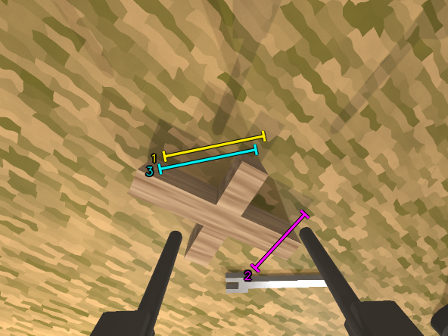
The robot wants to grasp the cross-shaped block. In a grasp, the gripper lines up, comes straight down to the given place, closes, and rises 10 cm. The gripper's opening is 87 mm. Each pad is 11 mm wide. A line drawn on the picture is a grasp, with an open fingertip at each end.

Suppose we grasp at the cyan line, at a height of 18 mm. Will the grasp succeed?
No.
